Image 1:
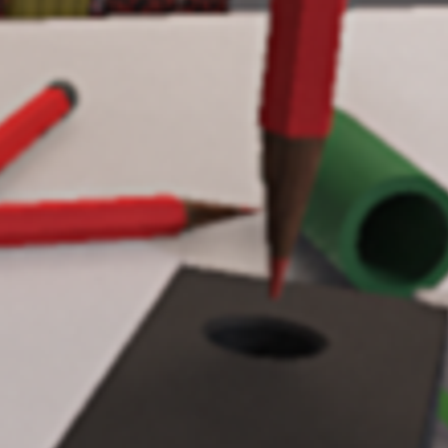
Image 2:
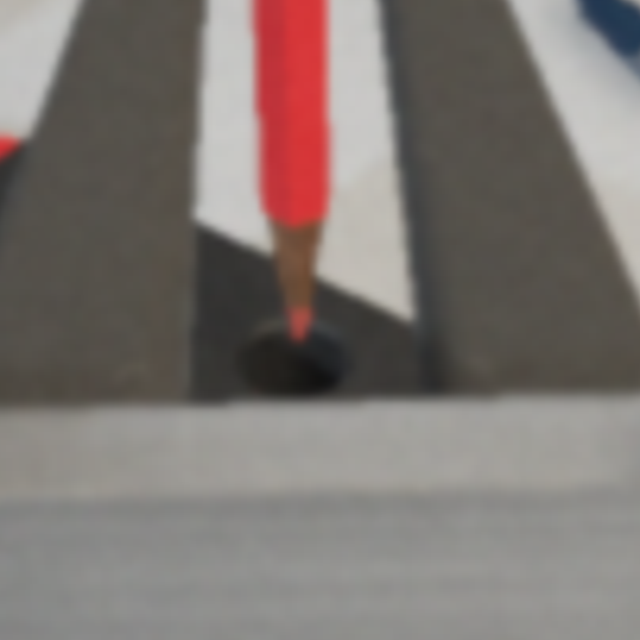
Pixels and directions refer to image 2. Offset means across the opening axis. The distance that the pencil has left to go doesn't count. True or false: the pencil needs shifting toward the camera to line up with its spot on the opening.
False

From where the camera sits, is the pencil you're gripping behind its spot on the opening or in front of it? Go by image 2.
In front

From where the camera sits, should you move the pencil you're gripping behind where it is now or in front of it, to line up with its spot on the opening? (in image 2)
Behind
